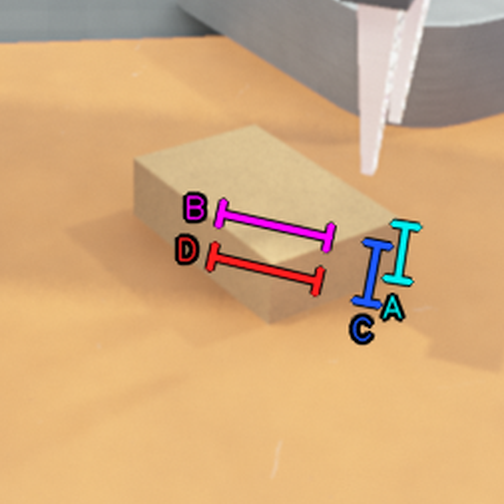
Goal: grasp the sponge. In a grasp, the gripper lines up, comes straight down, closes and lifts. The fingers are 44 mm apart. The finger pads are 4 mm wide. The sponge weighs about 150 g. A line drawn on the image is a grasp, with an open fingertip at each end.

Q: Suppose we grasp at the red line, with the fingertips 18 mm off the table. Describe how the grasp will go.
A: It slips out as the fingers close.
